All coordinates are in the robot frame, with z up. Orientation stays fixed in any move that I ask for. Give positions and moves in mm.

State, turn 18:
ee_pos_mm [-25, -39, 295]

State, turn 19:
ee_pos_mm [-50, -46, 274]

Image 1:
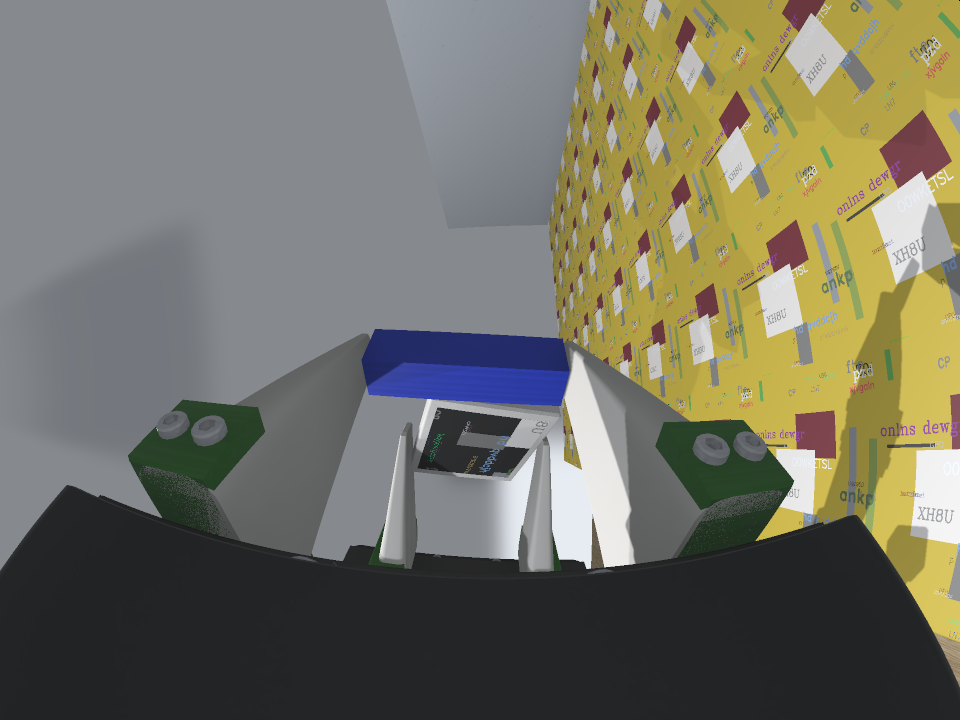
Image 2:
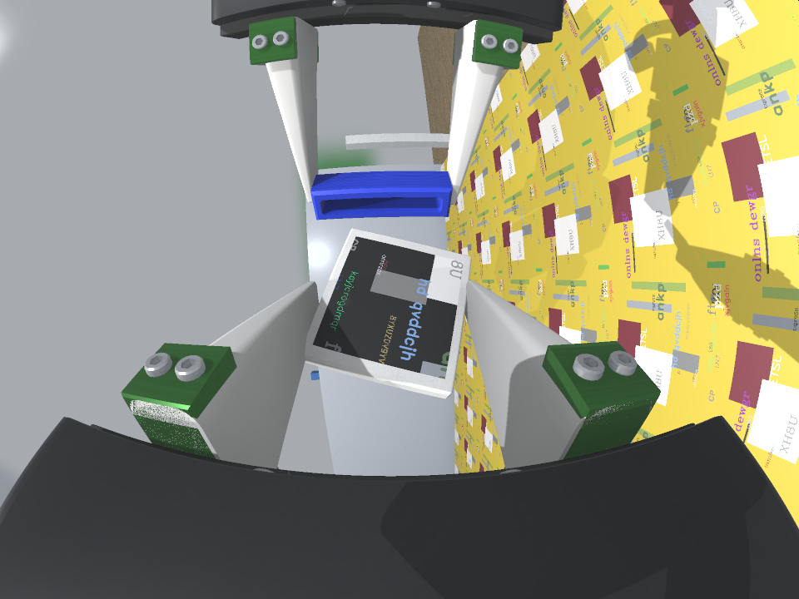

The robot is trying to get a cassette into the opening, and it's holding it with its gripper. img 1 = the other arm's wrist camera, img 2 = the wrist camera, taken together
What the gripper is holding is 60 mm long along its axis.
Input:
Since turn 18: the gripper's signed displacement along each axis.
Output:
[-25, -7, -21]
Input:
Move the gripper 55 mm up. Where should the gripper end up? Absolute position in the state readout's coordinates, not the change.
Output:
[-50, -46, 329]
